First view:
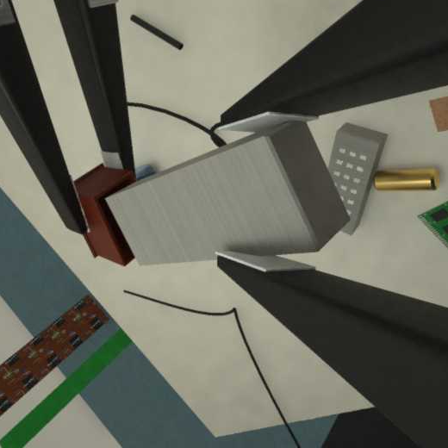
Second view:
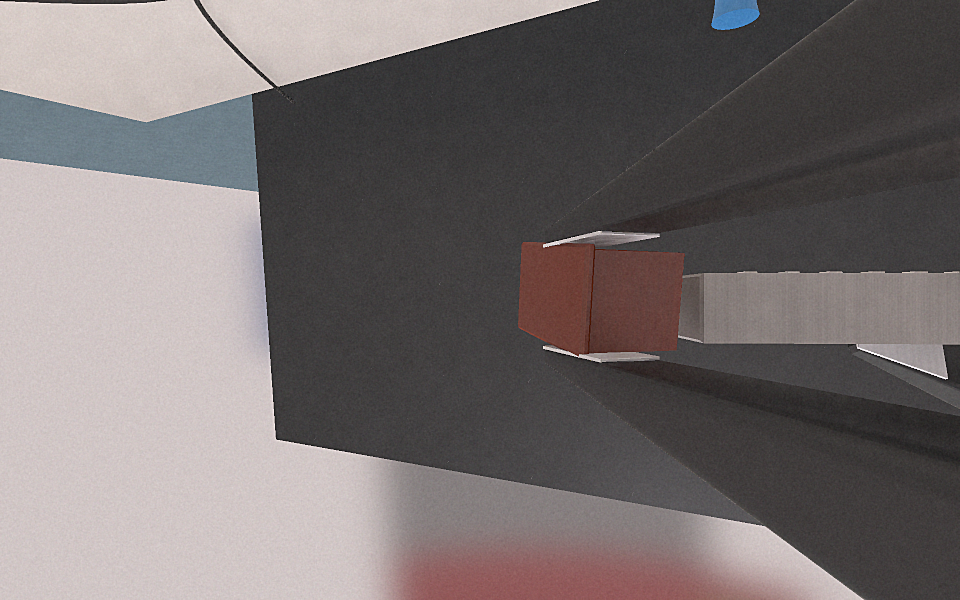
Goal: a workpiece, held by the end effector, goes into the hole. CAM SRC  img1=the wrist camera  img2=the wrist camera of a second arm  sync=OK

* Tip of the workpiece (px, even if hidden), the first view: (137, 223)
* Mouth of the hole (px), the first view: (128, 219)
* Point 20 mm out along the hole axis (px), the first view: (153, 226)
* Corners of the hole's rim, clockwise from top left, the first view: (97, 199), (130, 176), (156, 236), (126, 261)
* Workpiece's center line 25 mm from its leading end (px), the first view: (165, 216)
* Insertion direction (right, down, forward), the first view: [-0.66, -0.11, 0.74]
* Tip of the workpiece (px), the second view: (677, 306)
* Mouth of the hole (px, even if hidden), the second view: (635, 293)
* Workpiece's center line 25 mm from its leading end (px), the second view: (758, 307)
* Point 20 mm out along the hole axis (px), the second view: (689, 293)
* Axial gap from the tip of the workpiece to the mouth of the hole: 13 mm
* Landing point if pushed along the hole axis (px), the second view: (640, 307)
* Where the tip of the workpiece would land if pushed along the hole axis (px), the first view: (121, 218)

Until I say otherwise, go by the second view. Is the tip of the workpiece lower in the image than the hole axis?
Yes

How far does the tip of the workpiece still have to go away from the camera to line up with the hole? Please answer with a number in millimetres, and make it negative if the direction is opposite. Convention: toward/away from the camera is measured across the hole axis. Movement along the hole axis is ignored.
+3

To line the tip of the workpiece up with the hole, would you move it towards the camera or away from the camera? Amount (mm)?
3 mm away

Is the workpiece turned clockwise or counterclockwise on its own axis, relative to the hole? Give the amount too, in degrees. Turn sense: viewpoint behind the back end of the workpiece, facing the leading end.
7° clockwise

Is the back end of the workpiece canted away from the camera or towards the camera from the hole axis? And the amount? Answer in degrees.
19° towards

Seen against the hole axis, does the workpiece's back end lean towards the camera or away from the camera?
Towards

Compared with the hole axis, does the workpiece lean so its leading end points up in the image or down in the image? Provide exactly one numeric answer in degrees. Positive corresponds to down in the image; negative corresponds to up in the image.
0

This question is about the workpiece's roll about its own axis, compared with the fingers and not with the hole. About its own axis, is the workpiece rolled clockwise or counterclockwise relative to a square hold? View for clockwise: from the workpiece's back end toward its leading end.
Counterclockwise
